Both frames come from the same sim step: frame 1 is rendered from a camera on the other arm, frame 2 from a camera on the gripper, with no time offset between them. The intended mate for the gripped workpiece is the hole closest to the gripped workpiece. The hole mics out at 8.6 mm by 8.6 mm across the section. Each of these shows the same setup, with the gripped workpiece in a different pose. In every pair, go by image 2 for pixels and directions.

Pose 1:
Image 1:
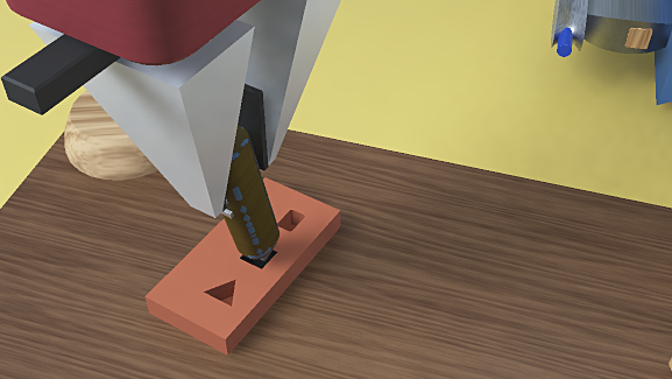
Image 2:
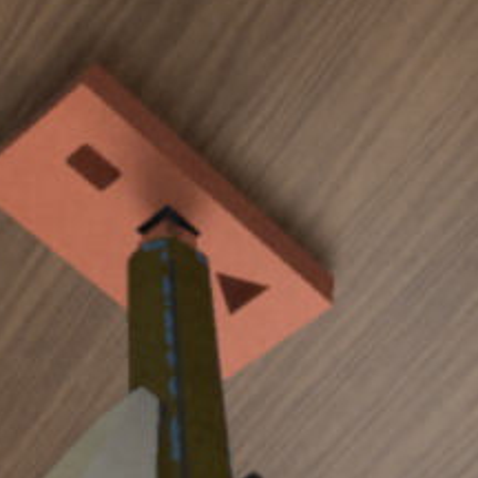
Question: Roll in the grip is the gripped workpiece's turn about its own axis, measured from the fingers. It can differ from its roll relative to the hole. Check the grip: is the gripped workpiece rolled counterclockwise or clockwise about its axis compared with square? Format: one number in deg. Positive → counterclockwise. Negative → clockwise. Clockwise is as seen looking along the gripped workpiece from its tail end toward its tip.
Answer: 0

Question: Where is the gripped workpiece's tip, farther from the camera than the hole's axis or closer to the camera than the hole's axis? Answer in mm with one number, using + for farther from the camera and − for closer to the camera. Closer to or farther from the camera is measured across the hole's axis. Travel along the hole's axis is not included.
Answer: -1
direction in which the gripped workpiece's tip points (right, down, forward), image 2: [-0.20, -0.55, 0.81]

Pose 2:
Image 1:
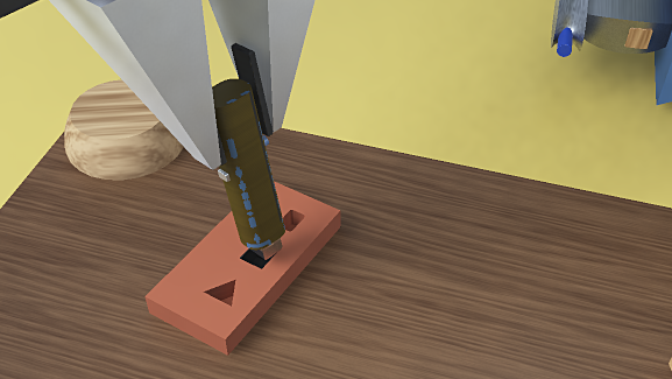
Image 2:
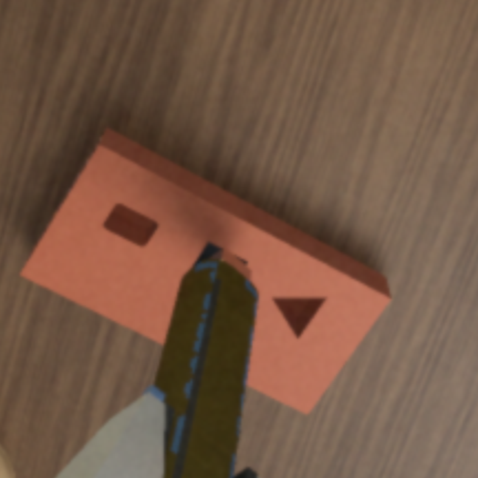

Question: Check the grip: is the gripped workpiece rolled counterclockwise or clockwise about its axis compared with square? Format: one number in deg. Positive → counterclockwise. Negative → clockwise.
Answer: 0

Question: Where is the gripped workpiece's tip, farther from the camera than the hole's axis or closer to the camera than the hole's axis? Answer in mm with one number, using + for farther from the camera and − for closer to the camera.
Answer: -3
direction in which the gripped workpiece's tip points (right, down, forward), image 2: [0.02, -0.41, 0.91]

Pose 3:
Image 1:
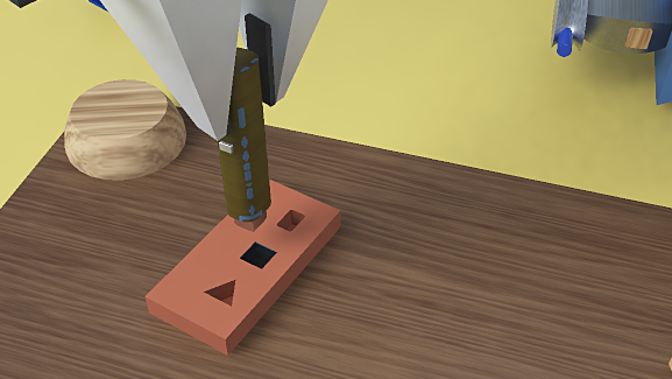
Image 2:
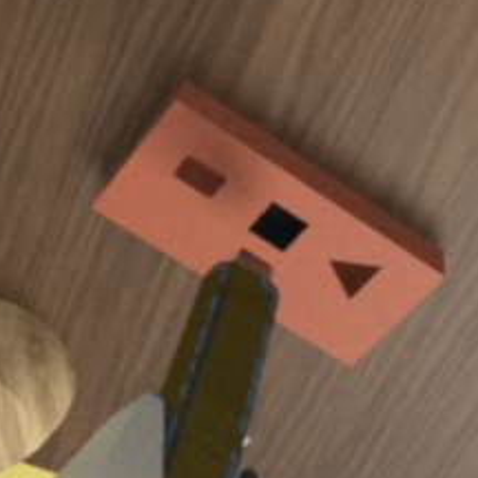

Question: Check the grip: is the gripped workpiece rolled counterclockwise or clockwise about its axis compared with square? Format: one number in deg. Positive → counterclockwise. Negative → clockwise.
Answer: 13

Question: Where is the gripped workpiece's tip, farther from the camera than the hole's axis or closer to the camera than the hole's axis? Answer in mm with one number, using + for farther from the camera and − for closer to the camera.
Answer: 2
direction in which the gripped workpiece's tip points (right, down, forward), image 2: [0.12, -0.41, 0.90]

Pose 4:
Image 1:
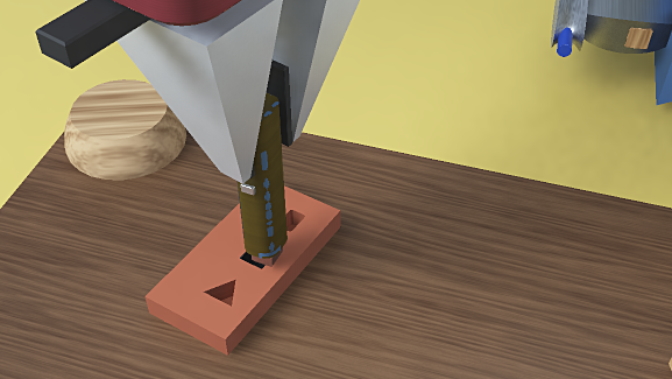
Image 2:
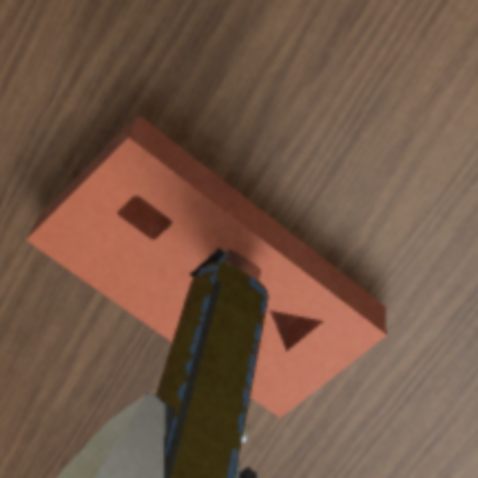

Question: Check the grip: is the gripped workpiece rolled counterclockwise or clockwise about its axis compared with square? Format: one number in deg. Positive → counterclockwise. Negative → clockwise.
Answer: 12

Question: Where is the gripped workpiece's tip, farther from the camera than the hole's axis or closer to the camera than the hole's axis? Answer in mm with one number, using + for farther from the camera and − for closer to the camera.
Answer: -3
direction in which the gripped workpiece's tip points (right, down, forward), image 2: [0.06, -0.40, 0.91]

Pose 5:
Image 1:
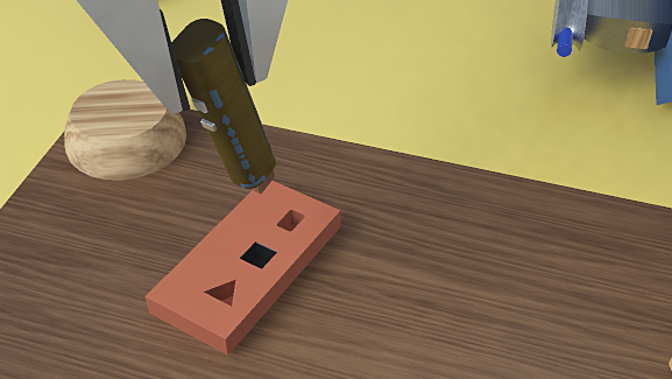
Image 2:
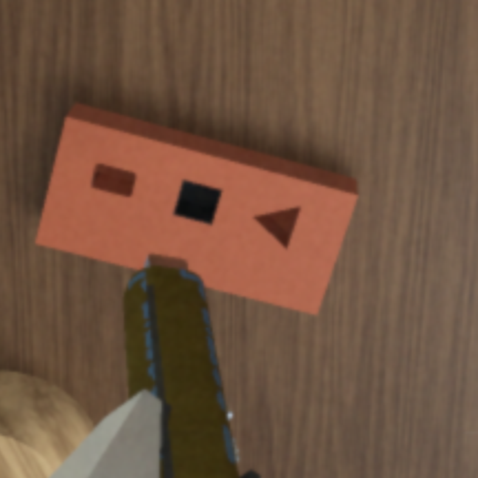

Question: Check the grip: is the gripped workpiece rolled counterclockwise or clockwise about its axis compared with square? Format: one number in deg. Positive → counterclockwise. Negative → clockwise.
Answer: 27

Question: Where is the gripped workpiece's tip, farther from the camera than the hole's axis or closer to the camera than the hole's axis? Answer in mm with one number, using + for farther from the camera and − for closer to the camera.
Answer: 0
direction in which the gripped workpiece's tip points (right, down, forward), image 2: [-0.25, -0.38, 0.89]

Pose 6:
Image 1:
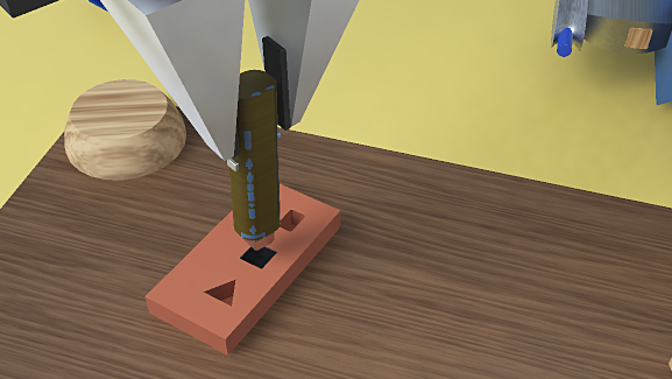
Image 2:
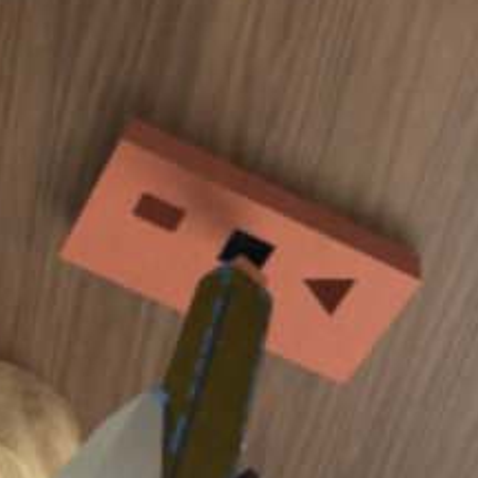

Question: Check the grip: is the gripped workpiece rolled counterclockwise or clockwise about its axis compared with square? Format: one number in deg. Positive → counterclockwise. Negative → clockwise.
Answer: 2

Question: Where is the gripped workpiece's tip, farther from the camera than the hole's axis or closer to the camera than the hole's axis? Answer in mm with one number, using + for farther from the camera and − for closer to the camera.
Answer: 0
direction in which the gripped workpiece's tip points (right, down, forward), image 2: [0.09, -0.37, 0.92]
